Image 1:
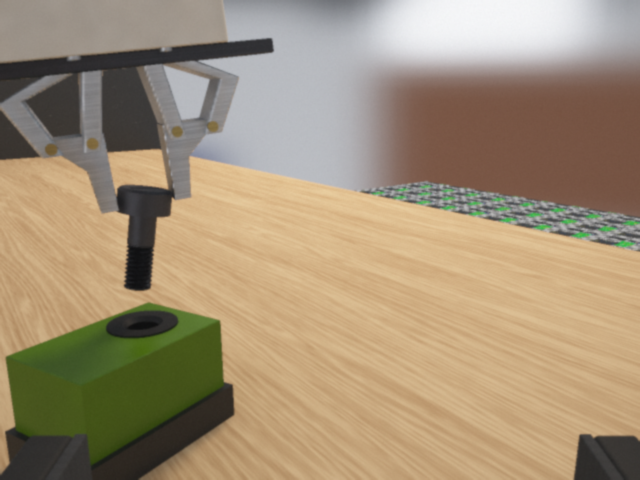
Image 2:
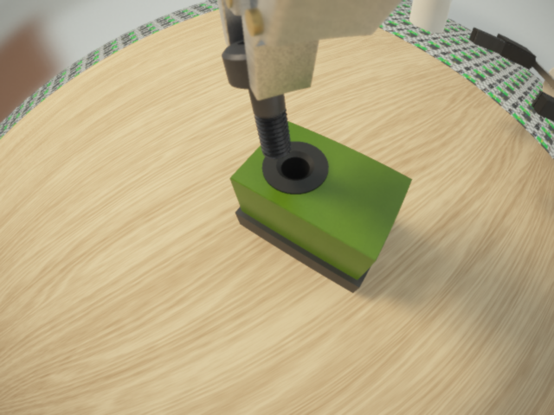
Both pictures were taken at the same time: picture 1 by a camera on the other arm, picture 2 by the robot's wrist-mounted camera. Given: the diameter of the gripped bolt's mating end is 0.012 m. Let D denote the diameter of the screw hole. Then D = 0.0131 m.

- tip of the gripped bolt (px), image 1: (137, 287)
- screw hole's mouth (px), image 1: (142, 322)
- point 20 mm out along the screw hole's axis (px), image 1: (138, 278)
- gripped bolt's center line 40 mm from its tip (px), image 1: (144, 197)
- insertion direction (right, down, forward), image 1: [0.01, 0.97, 0.24]
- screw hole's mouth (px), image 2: (295, 165)
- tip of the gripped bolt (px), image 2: (276, 150)
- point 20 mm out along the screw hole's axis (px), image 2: (294, 132)
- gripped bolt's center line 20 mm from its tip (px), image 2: (269, 107)
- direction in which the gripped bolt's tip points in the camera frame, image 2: [0.13, 0.60, 0.79]
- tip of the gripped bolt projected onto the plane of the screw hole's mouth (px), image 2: (278, 170)
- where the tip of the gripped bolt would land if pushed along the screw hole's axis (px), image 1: (139, 316)
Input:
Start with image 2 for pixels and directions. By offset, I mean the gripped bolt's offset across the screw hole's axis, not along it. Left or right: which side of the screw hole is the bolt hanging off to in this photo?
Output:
left
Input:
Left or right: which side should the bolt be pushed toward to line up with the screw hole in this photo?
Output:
right
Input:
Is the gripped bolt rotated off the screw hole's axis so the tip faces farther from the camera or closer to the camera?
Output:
closer
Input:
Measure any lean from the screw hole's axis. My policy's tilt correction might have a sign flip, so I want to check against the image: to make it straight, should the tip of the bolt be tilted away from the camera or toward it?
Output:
The tip should be tilted away from the camera.
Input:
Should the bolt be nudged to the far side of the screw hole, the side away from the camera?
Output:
Yes
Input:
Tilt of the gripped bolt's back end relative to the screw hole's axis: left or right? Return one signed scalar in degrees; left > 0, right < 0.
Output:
3.8
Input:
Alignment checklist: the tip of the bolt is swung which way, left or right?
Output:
right
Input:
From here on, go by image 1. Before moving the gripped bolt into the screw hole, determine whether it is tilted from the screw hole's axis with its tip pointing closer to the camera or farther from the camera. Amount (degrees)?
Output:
closer, 1.7°
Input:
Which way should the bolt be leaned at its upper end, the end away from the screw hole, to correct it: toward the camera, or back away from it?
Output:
Toward the camera
